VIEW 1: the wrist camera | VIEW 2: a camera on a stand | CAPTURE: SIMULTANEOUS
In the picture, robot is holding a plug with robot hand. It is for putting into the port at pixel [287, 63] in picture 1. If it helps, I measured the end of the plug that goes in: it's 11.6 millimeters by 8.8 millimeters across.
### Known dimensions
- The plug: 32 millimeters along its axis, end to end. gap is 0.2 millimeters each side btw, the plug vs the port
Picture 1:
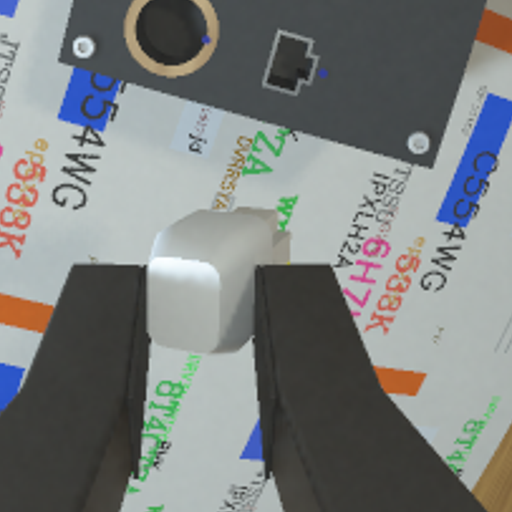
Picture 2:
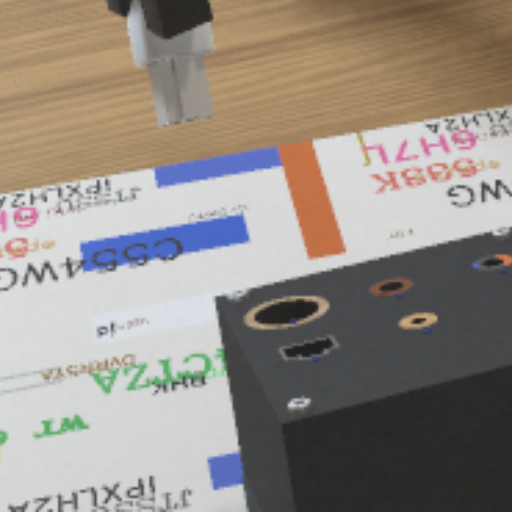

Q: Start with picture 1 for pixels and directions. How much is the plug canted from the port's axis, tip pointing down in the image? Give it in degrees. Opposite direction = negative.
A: 5
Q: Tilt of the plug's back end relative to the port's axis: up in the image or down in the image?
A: up
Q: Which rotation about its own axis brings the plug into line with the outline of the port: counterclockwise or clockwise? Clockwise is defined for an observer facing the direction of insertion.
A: clockwise
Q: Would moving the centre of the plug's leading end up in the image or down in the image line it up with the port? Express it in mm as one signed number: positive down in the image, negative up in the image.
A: -19.6
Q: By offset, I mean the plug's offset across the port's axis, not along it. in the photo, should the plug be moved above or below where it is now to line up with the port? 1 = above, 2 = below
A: 1
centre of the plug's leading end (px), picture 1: (258, 242)
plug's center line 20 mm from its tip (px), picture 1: (215, 278)
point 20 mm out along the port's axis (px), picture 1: (289, 78)
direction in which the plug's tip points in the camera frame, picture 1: [0.36, -0.04, 0.93]
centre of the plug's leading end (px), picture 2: (186, 121)
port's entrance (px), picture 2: (308, 348)
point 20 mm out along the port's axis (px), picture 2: (296, 270)
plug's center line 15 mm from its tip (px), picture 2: (175, 59)
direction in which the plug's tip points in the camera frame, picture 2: [0.20, 0.97, -0.14]
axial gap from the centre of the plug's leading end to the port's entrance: 62.2 mm
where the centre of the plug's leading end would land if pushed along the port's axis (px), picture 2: (227, 368)
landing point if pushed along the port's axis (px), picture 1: (263, 145)
